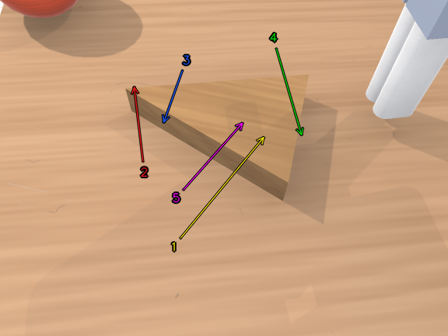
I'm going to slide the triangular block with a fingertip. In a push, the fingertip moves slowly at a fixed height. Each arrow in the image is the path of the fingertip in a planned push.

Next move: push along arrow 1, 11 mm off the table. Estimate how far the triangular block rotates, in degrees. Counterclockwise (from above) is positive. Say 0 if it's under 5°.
34
